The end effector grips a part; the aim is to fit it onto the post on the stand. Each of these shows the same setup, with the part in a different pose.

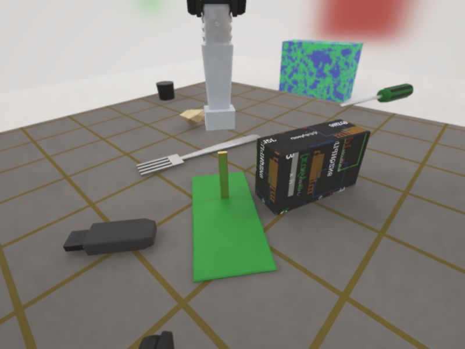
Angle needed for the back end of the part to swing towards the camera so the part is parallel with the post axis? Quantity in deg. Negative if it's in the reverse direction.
2

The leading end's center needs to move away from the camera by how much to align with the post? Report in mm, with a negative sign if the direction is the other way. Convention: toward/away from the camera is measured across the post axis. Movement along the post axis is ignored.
-2.6

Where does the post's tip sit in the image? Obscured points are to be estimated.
(222, 152)

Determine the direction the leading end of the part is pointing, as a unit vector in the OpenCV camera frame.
[0.00, 0.85, 0.52]

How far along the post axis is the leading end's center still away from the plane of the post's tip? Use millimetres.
16.7 mm

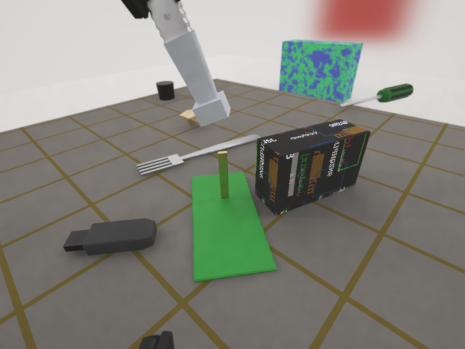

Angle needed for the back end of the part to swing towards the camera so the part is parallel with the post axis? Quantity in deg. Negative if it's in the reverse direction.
-1

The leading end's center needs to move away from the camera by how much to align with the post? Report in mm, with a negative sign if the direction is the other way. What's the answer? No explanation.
2.7

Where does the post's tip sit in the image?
(222, 152)

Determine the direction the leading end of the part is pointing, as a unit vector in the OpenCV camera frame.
[0.37, 0.76, 0.53]

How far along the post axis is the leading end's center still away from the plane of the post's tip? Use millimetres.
24.2 mm

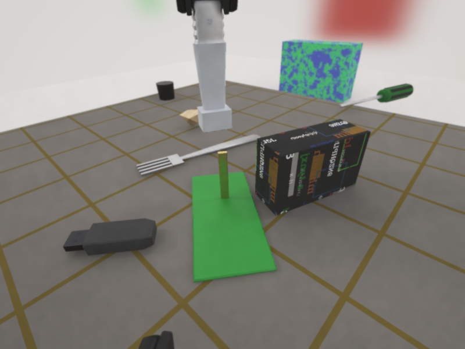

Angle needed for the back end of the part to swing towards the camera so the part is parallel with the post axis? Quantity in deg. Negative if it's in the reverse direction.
2

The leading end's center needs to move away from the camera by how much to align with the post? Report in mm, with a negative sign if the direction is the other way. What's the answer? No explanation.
1.2

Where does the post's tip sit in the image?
(222, 152)

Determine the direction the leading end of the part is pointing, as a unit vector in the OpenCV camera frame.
[0.03, 0.85, 0.52]

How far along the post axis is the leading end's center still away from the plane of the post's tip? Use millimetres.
18.0 mm

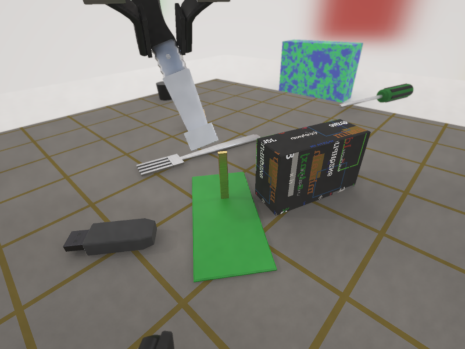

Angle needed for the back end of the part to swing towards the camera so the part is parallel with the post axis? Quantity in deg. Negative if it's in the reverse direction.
24

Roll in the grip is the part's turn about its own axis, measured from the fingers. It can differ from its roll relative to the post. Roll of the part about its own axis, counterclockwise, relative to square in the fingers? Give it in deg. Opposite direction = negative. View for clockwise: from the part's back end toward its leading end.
-15

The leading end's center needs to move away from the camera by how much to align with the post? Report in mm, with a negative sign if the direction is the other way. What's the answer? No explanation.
3.1

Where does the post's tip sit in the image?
(222, 152)

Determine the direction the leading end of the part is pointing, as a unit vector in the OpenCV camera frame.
[0.37, 0.91, 0.17]

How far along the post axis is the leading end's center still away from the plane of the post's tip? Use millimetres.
7.1 mm

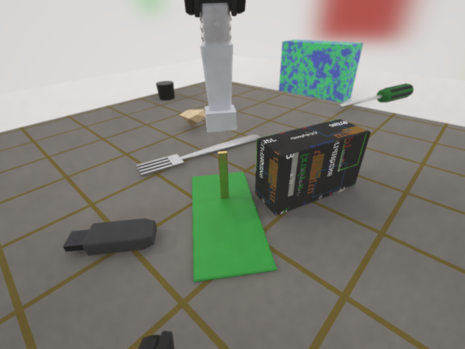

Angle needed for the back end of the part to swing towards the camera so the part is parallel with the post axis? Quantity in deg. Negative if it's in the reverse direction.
0

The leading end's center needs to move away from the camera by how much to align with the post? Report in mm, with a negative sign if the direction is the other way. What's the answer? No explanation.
0.0

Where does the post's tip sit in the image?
(222, 152)

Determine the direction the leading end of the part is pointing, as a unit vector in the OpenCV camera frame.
[0.03, 0.84, 0.55]

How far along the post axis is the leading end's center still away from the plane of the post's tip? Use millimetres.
17.1 mm

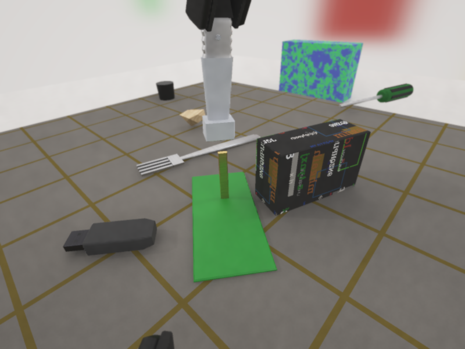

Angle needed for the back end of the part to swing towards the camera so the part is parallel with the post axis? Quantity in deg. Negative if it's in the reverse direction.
0

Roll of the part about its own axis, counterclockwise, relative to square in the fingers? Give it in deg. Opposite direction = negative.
-26

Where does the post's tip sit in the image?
(222, 152)

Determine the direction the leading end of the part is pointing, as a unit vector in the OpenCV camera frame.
[-0.01, 0.84, 0.54]

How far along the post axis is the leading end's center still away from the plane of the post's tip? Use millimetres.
11.4 mm

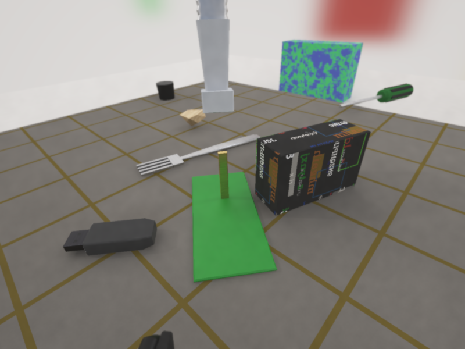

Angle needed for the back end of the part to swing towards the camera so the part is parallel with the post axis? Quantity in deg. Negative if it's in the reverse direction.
7

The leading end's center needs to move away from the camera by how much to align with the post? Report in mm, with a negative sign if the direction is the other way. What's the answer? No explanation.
1.1

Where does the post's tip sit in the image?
(222, 152)

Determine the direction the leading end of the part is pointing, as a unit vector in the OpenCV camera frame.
[0.03, 0.90, 0.43]

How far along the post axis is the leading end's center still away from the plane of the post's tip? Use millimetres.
28.1 mm

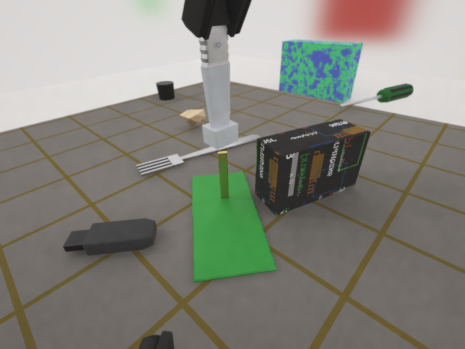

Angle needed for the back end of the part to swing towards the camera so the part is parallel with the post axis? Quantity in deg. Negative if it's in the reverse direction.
-1

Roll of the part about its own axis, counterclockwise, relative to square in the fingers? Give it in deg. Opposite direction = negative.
-6

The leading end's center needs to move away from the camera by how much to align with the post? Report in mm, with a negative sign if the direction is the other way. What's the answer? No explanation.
1.2

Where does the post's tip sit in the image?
(222, 152)

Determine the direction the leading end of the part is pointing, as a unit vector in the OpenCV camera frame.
[0.04, 0.83, 0.56]

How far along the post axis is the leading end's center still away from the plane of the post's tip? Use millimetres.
8.2 mm
